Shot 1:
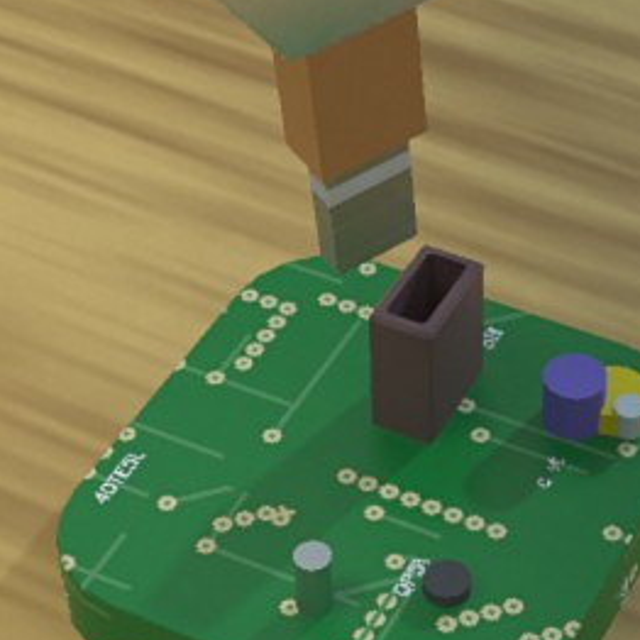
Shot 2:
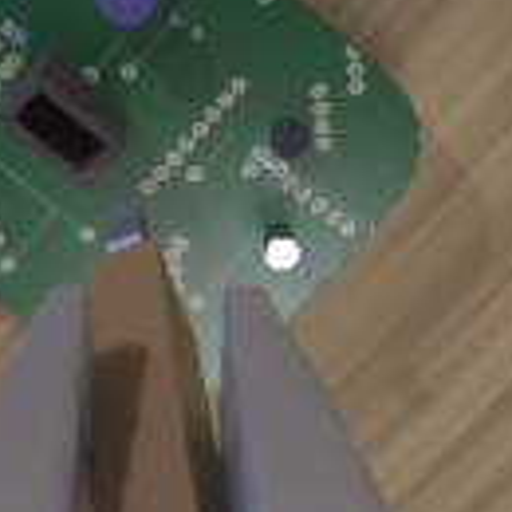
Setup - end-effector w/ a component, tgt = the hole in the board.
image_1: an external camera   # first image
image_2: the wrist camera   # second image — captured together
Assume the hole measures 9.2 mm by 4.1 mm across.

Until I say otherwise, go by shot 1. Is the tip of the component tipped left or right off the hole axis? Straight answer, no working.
right
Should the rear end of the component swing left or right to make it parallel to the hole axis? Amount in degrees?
3° right
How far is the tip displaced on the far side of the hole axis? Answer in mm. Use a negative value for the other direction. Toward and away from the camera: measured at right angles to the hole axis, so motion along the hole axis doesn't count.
-9.0
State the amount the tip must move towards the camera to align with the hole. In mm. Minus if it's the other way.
-9.0
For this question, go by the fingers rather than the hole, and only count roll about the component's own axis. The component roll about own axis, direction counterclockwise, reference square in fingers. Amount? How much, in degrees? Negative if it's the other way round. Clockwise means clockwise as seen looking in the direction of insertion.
+20
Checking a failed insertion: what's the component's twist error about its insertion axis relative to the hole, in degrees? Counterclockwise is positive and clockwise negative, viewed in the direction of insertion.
-30°
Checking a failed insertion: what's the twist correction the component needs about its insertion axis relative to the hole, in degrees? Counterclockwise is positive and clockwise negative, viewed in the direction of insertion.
30°
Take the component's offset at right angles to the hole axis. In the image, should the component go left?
No
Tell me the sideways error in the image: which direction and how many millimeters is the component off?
Left, 5.1 mm
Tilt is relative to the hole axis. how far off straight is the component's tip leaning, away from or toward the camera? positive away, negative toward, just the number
+5°
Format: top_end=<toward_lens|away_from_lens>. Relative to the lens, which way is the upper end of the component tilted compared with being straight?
top_end=toward_lens
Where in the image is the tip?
(369, 246)
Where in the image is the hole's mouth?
(427, 288)
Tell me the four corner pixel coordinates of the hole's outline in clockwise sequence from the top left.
(429, 252), (469, 265), (424, 325), (384, 311)
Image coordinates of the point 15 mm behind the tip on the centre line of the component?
(354, 119)
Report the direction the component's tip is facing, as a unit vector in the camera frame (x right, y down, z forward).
[0.05, 0.71, 0.71]
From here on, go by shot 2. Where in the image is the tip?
(135, 240)
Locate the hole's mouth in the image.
(60, 133)
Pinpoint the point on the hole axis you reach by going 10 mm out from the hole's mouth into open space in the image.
(52, 159)
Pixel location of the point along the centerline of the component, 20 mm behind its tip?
(146, 338)
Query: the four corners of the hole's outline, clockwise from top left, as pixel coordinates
(38, 89), (109, 147), (83, 176), (12, 118)
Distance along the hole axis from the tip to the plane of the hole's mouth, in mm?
13.2 mm
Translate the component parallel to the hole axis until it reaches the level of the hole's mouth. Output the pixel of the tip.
(138, 198)
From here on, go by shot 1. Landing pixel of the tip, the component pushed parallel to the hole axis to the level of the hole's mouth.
(372, 357)
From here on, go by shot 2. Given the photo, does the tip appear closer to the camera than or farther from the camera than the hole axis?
farther
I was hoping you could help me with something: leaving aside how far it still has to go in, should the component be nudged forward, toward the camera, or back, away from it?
forward
